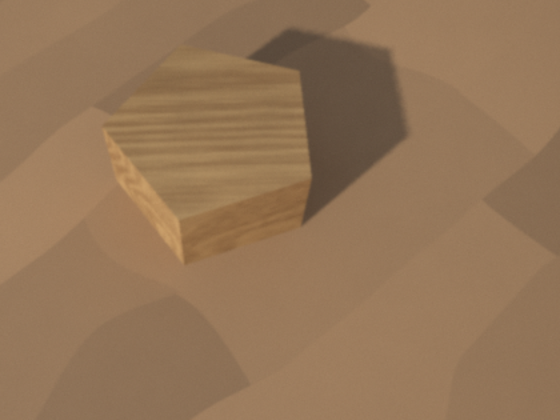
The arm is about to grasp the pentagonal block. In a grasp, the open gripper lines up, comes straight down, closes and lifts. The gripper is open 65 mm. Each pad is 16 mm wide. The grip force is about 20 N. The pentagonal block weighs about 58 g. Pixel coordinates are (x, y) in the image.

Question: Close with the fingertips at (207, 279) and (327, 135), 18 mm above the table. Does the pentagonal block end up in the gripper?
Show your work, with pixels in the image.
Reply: Way in: clear.
The fingers overlap it by 14 mm from their tips.
They only catch its edge, so the first finger pushes it aside.
Answer: No
